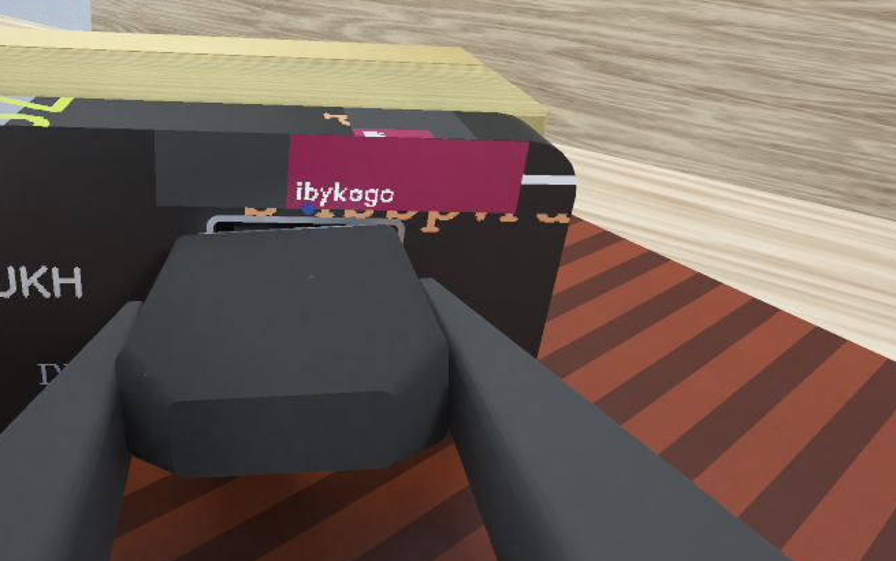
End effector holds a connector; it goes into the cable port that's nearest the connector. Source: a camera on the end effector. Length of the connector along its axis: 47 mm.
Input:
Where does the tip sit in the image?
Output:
[288, 249]
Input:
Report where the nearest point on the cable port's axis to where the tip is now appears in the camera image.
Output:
[306, 248]
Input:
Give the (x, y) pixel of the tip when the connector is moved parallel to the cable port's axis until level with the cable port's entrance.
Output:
[288, 245]
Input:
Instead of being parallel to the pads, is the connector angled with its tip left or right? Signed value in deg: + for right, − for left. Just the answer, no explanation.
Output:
3
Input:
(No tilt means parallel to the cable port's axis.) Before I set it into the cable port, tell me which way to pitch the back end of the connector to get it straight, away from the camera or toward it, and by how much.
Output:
Away from the camera by 9°
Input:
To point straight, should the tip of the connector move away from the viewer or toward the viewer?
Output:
toward
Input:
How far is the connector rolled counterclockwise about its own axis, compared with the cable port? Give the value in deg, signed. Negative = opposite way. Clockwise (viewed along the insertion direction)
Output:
6
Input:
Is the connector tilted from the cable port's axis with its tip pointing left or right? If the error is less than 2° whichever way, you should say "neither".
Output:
right
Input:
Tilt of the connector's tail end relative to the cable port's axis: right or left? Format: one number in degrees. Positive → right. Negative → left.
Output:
-2
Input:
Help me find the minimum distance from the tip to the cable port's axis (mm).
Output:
3.0
